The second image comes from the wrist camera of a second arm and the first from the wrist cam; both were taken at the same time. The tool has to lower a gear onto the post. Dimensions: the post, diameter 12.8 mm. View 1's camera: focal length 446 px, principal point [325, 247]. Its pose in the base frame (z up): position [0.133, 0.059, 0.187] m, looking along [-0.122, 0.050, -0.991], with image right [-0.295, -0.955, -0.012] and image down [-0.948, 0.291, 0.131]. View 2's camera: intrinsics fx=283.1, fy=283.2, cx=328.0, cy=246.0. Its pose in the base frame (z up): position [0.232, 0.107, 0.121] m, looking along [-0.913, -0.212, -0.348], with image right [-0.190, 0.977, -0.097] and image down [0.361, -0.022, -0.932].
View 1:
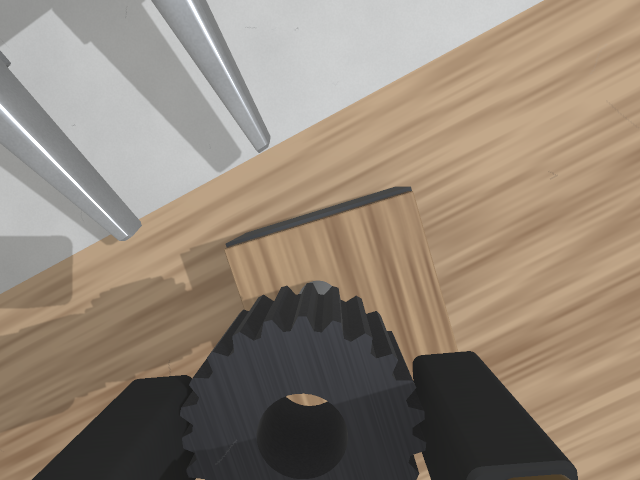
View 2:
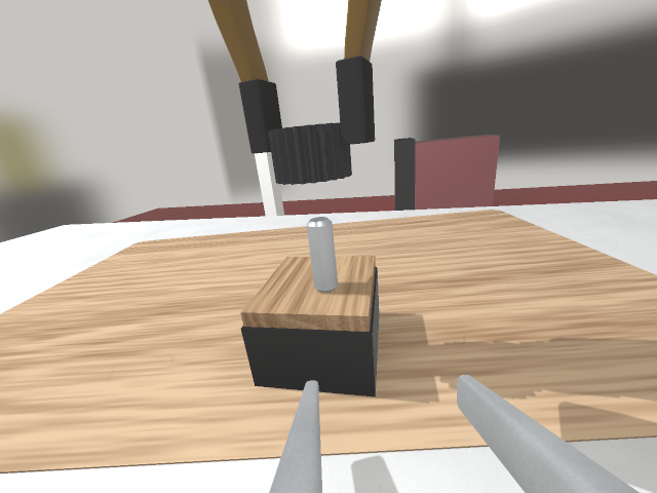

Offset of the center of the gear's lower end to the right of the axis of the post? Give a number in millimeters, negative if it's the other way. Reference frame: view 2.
0
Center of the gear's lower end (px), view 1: [309, 373]
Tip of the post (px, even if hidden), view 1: [313, 338]
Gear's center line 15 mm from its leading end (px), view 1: [305, 412]
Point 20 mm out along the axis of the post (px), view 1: [309, 373]
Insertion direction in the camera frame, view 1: [0.01, -0.13, 0.99]
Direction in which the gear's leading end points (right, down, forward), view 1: [0.01, -0.13, 0.99]
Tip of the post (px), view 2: [318, 219]
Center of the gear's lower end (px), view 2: [314, 178]
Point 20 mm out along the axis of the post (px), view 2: [314, 177]
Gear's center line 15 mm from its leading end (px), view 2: [310, 144]
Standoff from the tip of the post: 20 mm
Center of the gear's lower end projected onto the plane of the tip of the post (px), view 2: [318, 219]
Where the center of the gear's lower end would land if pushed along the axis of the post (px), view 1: [313, 338]
